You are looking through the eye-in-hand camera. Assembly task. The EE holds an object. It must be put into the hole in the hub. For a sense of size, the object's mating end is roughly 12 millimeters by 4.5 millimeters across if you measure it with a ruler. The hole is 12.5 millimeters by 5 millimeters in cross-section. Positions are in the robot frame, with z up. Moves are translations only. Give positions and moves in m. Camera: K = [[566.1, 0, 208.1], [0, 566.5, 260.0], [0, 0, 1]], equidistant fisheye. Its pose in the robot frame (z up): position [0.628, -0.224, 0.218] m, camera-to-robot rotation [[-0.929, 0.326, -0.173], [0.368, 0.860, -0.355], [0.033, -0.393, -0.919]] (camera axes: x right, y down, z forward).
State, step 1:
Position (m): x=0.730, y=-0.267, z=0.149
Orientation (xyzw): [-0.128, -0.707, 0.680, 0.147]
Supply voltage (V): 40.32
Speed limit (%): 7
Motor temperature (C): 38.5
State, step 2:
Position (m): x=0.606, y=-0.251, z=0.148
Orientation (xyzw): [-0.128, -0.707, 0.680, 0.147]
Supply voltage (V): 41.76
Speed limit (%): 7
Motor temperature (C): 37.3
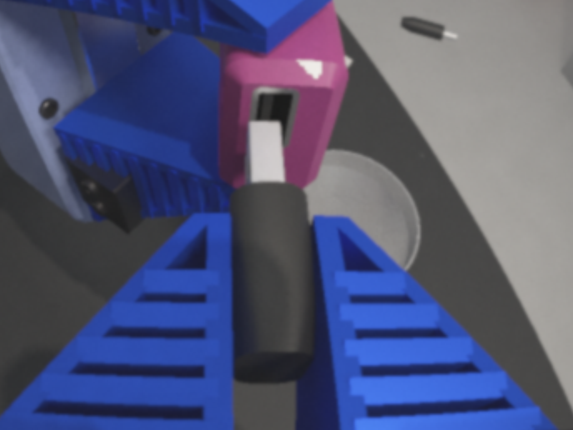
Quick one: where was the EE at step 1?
x=0.730, y=-0.267, z=0.149

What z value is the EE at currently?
0.148

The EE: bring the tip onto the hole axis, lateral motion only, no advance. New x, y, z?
x=0.605, y=-0.251, z=0.151

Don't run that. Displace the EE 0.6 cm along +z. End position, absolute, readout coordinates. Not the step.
x=0.606, y=-0.251, z=0.154
